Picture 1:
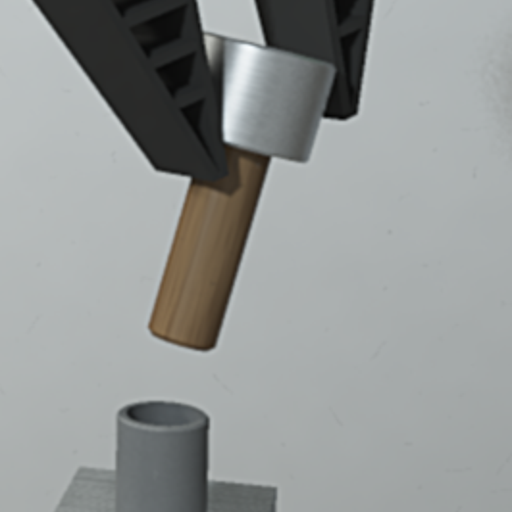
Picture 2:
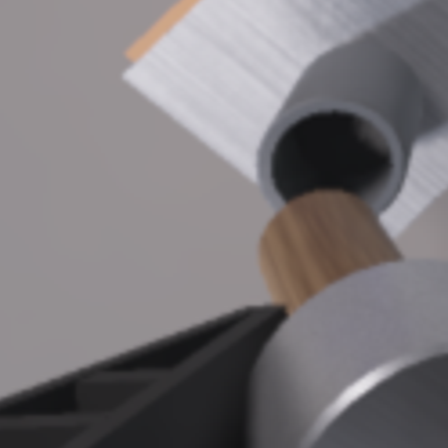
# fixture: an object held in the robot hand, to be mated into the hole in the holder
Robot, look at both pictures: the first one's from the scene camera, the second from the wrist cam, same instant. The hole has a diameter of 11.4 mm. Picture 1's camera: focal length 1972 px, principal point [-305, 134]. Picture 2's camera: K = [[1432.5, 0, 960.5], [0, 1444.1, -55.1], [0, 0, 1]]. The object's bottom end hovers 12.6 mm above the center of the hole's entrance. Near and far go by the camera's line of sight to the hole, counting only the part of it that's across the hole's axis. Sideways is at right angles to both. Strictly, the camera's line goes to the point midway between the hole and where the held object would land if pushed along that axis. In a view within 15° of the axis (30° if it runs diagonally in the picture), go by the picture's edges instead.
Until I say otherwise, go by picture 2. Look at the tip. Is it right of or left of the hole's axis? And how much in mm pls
right, 1.6 mm
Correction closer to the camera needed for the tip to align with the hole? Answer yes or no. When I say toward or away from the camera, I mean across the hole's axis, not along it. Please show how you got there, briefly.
Picture 2: tip at [319, 243], hole at [332, 165]
Picture 1: tip at [180, 342], hole at [162, 414]
Let g be the gap along the axis, d the offset away from picture 2's camera, and s the offset to the right in picture 2
s ≈ 1.6 mm
In picture 2 it looks 6.9 mm out along the axis: 0.31 g + 0.95 d - 0.02 s = 6.9
In picture 1 it looks 11.1 mm out along the axis: 0.95 g - 0.3 d + 0.08 s = 11.1
Solving: g = 12.6 mm, d = 3.2 mm
Answer: yes
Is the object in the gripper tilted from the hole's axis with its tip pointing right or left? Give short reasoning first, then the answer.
Tip at [319, 243]
30 mm back along its center line: [392, 384]
If it were straight, that would be at [264, 388]
The difference has a component of 119.2 px right
At about 14.24 px/mm, that's 119.2 / 14.24 = 8.4 mm
Its rear end leans asin(8.4 / 30) = 16° that way, so its tip points left
Answer: left
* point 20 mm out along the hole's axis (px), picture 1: [165, 290]
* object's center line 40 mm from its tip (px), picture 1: [253, 91]
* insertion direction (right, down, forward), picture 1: [0.02, 0.98, 0.18]
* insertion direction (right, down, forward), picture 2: [-0.29, -0.15, 0.95]
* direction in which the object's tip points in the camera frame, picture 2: [-0.55, -0.18, 0.82]
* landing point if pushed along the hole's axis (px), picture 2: [336, 199]
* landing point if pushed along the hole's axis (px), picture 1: [178, 420]
